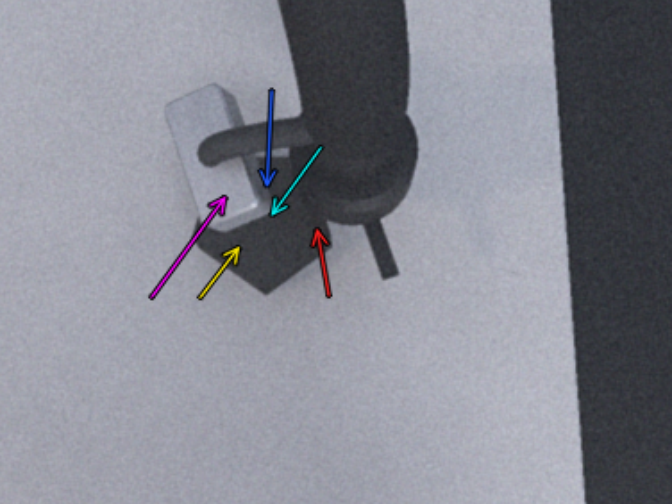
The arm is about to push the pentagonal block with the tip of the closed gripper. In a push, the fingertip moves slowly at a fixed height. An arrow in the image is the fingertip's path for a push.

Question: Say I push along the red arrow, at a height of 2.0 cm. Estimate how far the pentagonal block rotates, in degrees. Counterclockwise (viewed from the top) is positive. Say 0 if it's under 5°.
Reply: 28
